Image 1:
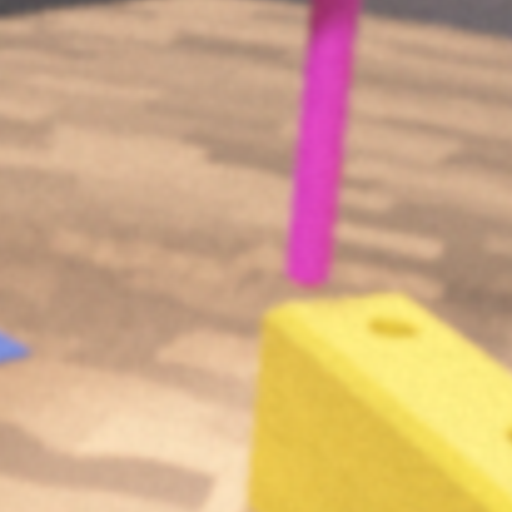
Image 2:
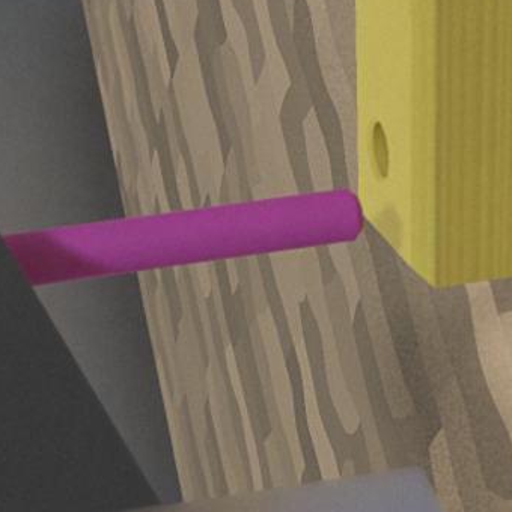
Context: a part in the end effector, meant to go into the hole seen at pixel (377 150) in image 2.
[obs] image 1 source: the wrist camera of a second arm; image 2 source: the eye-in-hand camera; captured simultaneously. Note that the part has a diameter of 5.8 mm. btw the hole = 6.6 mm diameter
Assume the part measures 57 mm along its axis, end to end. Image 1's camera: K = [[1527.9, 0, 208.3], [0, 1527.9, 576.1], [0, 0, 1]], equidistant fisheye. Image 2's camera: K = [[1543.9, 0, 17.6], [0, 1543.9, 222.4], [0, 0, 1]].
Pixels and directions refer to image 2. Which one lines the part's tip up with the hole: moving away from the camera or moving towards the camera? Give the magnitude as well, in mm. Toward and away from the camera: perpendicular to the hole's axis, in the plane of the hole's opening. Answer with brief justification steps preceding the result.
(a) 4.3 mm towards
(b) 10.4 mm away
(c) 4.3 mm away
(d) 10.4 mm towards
Image 2: leading end at (357, 213), hole at (377, 150)
Image 1: leading end at (307, 281), hole at (393, 326)
Let g be the gap along the axis, d the offset away from image 2's camera, and s the offset downward in image 2
s ≈ 6.7 mm
In image 2 it looks 2.9 mm out along the axis: 0.95 g + 0.3 d - 0.01 s = 2.9
In image 1 it looks -11.4 mm across the axis (right is positive): 0.57 d - 0.82 s = -11.4
Solving: g = 6.4 mm, d = -10.4 mm
Answer: b

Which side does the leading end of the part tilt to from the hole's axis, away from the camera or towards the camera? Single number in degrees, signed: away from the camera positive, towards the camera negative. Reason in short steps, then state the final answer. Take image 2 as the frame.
Leading end at (357, 213)
30 mm back along its center line: (82, 251)
If it were straight, that would be at (82, 251)
The difference has a component of 0.0 px away from the camera
At about 1.1 px/mm, that's 0.0 / 1.1 = 0.0 mm
Its rear end leans asin(0.0 / 30) = 0° that way
Answer: 0

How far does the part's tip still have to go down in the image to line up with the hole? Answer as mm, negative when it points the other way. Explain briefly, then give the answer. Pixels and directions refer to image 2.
Leading end at (357, 213), hole at (377, 150)
Gap along the axis ≈ 6.4 mm
Pushed straight in, it lands at (415, 205)
Its miss has a component of 59.9 px down in the image
Scale that way ≈ 9.0 px/mm
Offset = 59.9 / 9.0 = 6.7 mm
Answer: -6.7
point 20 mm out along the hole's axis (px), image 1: (412, 179)
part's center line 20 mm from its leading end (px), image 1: (322, 127)
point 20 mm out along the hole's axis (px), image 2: (206, 173)
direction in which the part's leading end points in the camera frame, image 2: [0.99, -0.14, 0.08]
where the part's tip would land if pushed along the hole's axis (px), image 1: (302, 328)
